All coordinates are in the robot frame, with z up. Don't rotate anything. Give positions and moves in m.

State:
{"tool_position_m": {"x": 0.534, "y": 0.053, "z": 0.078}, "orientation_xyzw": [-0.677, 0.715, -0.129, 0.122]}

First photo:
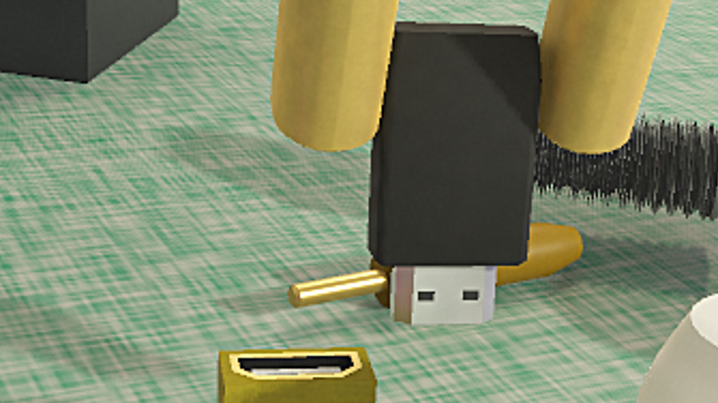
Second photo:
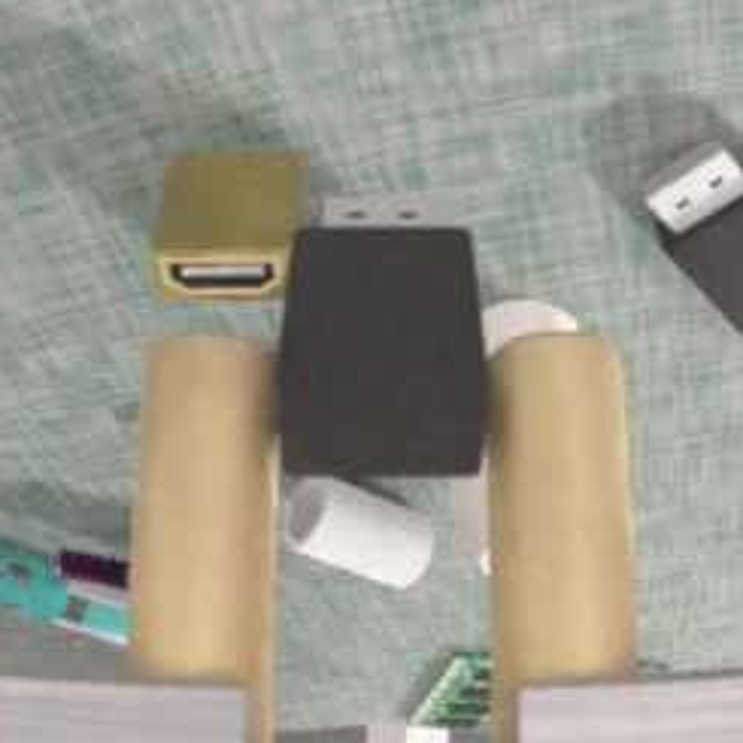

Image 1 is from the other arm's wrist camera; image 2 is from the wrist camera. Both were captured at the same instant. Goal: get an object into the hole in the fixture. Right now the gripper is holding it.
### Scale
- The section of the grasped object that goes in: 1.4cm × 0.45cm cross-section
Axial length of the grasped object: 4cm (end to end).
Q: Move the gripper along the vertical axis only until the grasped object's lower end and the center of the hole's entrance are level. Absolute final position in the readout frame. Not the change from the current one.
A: {"x": 0.534, "y": 0.053, "z": 0.078}
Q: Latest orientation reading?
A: [-0.677, 0.715, -0.129, 0.122]
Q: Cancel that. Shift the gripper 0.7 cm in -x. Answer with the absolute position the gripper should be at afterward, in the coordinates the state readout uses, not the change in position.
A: {"x": 0.527, "y": 0.053, "z": 0.078}
